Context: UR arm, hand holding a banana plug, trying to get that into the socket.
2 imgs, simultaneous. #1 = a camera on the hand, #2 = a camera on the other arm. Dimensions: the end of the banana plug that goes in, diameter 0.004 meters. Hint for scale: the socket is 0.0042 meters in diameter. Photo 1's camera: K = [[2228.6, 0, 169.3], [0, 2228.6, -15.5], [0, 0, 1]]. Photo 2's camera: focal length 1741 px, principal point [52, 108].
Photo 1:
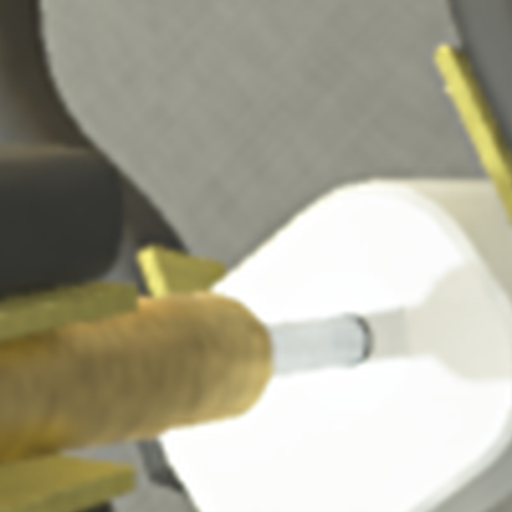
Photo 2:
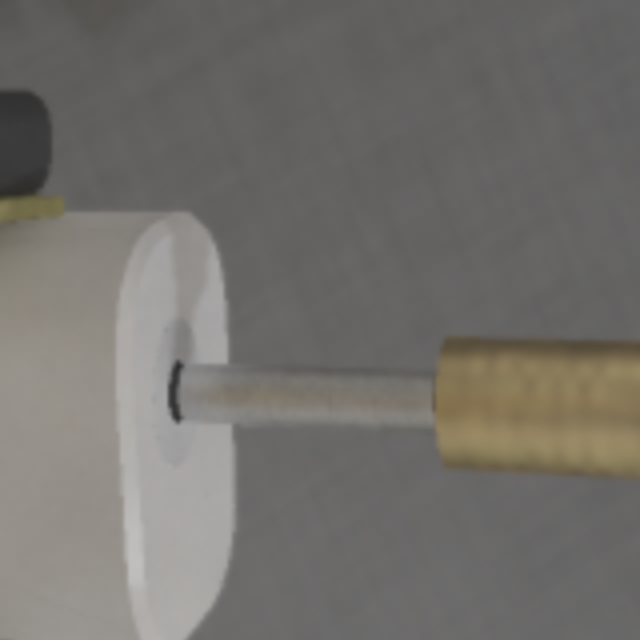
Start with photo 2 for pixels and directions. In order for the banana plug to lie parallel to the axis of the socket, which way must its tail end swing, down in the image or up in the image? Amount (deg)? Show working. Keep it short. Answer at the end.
Tip at [179, 392]
20 mm back along its center line: [480, 403]
If it were straight, that would be at [480, 404]
The difference has a component of 1.3 px up in the image
At about 16.03 px/mm, that's 1.3 / 16.03 = 0.1 mm
Its tail end leans asin(0.1 / 20) = 0° that way
=> 0 degrees
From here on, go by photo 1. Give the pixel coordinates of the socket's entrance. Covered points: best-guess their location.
[345, 340]
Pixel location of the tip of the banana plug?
[344, 340]
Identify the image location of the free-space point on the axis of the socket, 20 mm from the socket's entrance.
[203, 362]
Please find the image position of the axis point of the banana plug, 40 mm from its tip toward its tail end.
[19, 383]
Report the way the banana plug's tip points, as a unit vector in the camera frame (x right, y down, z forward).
[0.52, 0.08, 0.85]
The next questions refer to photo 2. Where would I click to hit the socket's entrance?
[177, 391]
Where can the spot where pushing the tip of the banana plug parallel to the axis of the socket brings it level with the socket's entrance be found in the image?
[177, 392]
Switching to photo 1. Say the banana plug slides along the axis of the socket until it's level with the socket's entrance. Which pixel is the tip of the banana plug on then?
[345, 340]
